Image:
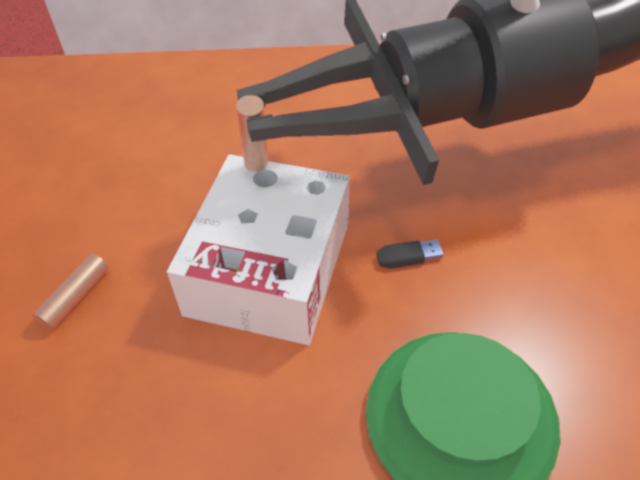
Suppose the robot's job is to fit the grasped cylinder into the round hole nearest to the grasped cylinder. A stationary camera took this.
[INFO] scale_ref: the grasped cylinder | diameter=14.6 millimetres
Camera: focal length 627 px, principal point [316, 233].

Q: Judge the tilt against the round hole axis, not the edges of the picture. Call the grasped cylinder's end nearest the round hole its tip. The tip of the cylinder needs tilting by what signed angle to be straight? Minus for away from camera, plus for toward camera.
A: +9.1°
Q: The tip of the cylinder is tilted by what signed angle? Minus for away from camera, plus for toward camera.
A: -9.1°
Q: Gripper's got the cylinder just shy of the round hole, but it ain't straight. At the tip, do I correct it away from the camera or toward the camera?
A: Toward
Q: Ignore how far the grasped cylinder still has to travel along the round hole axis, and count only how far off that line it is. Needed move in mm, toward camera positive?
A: 4.9 mm
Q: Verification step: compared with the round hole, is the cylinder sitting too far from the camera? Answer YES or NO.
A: YES
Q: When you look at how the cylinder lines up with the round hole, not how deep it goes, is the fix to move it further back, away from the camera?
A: No
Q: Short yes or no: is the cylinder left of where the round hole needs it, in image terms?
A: Yes
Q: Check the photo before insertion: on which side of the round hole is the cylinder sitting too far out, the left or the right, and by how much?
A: The left, 4.5 mm
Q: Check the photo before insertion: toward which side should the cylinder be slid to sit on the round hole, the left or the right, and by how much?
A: The right, 4.5 mm
